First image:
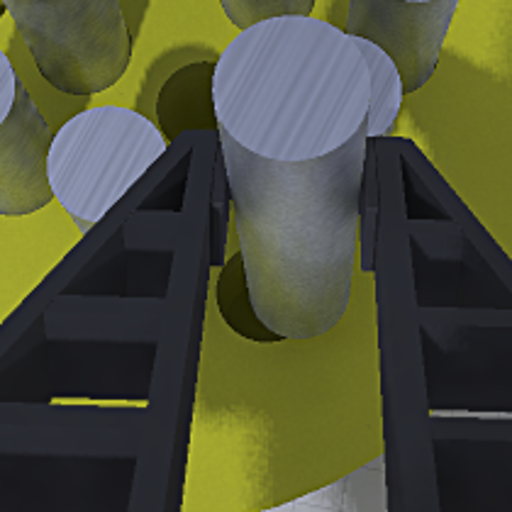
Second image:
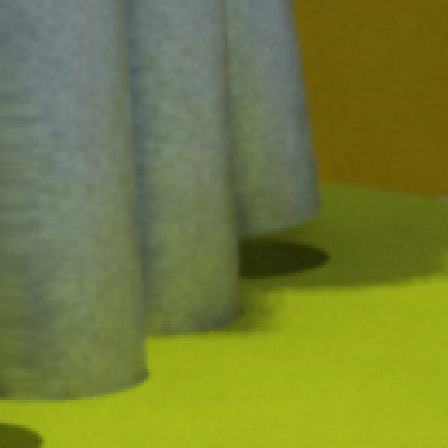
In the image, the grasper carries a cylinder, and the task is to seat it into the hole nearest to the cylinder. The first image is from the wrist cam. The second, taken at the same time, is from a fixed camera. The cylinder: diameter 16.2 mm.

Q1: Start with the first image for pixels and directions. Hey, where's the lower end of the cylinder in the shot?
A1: (299, 290)
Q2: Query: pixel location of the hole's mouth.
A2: (266, 291)
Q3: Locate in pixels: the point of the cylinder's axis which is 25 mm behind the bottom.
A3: (297, 244)
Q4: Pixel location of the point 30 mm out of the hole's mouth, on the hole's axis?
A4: (265, 257)
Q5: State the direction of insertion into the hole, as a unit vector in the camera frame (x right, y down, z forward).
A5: [-0.02, 0.22, 0.98]
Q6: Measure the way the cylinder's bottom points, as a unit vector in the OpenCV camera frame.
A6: [0.01, 0.31, 0.95]
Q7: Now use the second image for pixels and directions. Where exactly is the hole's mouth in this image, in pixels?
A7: (247, 259)
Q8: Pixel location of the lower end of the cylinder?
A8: (243, 216)
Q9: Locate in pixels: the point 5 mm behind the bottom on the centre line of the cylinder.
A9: (236, 168)
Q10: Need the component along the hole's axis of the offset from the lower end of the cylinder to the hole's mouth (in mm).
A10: 3
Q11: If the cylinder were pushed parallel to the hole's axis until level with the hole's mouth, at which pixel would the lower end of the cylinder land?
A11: (245, 248)
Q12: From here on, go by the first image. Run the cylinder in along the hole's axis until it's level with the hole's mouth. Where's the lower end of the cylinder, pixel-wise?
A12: (299, 293)
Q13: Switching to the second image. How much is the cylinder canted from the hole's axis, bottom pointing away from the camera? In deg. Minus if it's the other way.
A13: 2
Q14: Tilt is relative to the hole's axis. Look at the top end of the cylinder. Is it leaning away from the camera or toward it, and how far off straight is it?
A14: Toward the camera, 2 degrees
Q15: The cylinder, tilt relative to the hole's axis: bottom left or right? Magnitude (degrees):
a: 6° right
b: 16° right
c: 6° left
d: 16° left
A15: a
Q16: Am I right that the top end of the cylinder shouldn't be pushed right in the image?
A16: No
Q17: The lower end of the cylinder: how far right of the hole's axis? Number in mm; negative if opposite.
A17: 0
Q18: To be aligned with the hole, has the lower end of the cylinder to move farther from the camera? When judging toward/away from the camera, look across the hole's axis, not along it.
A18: no
